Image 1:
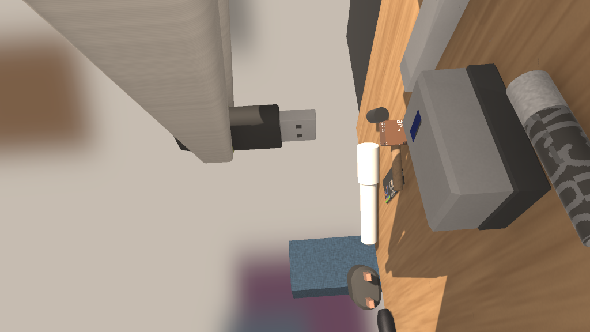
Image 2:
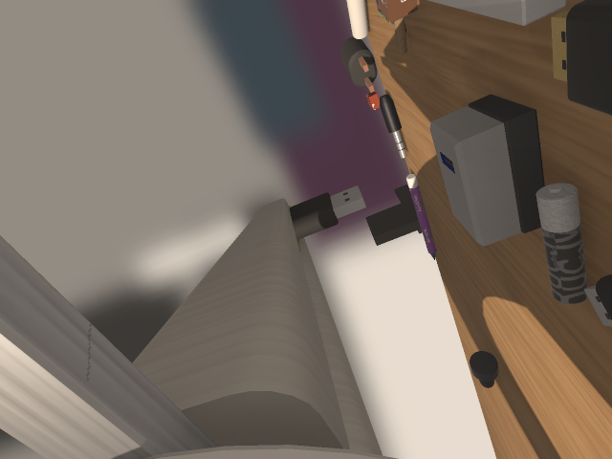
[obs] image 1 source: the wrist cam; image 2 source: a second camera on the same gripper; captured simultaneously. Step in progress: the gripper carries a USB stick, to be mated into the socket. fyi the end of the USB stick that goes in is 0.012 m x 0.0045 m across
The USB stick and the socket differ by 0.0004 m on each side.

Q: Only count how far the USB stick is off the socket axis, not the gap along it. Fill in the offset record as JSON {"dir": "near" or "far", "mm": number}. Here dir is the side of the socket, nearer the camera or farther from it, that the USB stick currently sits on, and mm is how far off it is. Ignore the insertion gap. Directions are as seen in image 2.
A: {"dir": "near", "mm": 3}
